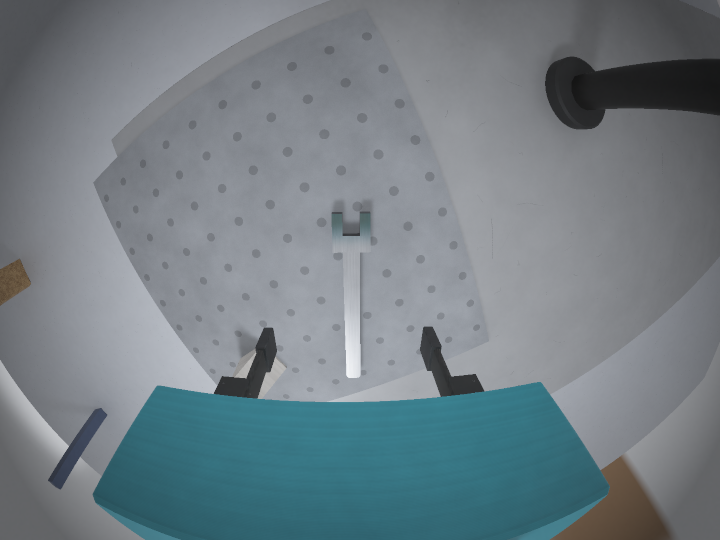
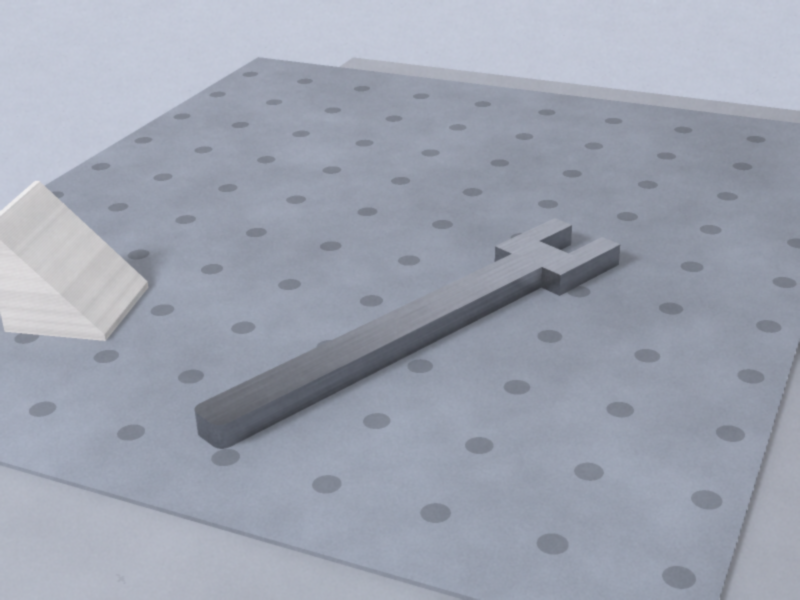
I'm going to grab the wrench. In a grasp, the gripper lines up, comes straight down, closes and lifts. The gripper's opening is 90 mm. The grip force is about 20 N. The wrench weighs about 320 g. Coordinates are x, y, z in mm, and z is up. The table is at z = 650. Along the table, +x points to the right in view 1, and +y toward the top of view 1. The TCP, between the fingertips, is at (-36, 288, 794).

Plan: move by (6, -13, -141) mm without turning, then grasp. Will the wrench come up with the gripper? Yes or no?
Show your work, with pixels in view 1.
Open fingertips: (311, 272) and (395, 271)
Their height above the table: 3 mm
Way in: clear.
The fingers overlap it by 7 mm from their tips.
Width at the pads: 16 mm
Once gripped, the pads press on it head-on.
Weight: about 320 g
Center of mass: (352, 298), 31 mm horizontally from the middle of where it's gripped
The pads can hold that.
Answer: Yes
